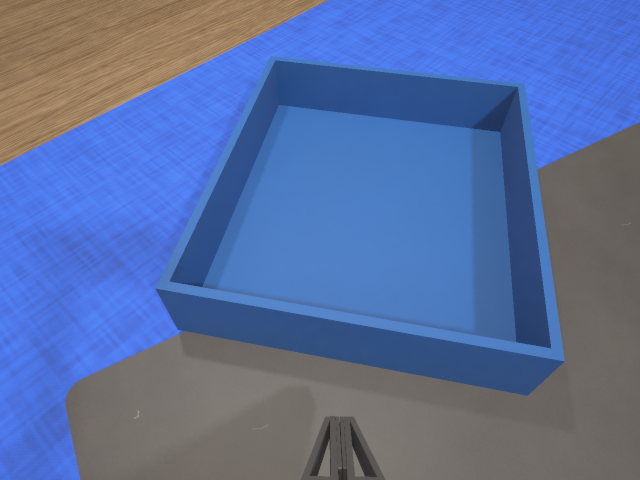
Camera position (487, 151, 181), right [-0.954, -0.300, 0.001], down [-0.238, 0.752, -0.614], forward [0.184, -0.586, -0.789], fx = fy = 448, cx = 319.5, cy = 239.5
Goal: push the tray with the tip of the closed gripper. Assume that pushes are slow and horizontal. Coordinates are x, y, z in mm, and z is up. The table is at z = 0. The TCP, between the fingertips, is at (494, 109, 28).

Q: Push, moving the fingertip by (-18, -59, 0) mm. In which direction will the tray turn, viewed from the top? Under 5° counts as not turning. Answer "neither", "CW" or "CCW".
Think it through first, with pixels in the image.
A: The push goes from (339, 425) to (422, 291).
In the image, it goes mostly up.
The center of mass is at (371, 200). Projected to the push's height, it's at (375, 176).
The push's line passes right of the center of mass.
Pushing up, right of the center of mass, turns it counterclockwise.
Answer: CCW
